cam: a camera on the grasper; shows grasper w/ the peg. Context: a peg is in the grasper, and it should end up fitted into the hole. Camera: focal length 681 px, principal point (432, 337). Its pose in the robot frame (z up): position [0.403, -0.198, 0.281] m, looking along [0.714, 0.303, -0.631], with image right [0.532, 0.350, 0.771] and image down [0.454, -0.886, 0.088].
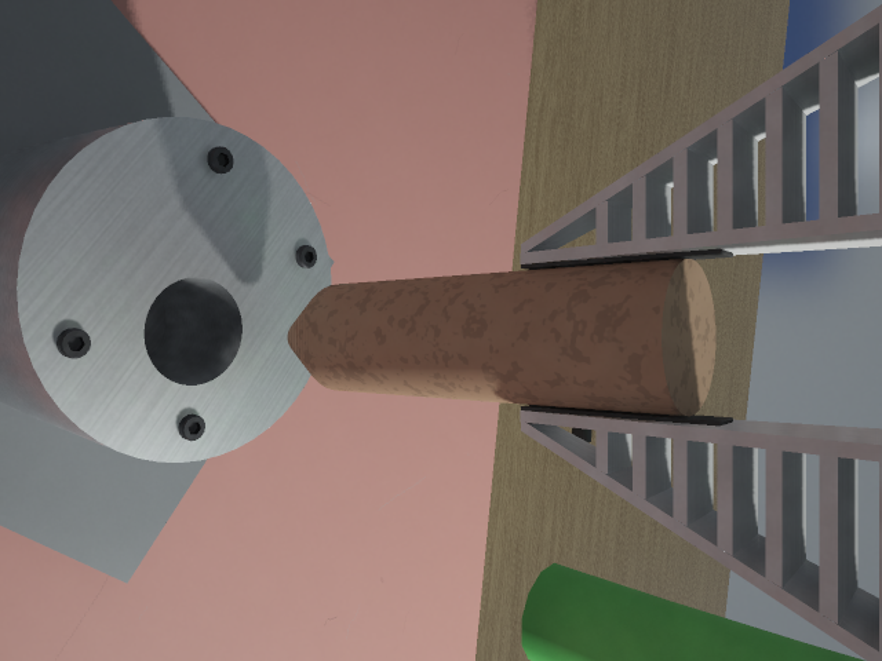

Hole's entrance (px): (196, 331)
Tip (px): (300, 337)
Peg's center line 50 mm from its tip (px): (484, 337)
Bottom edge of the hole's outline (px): (187, 385)
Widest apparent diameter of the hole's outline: 109 px
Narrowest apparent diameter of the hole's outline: 97 px
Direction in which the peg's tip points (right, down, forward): [-0.77, 0.00, 0.64]
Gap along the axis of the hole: 11.9 mm
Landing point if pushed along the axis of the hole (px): (266, 332)
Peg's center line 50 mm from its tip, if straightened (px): (484, 362)
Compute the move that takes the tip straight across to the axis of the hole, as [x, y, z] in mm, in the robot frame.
[-16.4, -8.2, 0.0]
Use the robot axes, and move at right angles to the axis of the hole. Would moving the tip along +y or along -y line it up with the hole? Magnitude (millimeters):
-y, 8.2 mm
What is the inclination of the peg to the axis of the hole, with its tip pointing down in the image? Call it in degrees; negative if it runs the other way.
5
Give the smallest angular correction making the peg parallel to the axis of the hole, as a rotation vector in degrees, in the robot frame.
[4, 3, 0]
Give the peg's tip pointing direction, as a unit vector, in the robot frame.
[0.04, -0.08, -1.00]
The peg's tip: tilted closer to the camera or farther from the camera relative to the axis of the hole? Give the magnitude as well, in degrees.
Farther, 1°
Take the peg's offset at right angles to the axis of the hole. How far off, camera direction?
18.2 mm too far from the camera.
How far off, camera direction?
18.2 mm too far from the camera.
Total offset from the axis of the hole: 18.3 mm
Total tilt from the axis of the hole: 5°
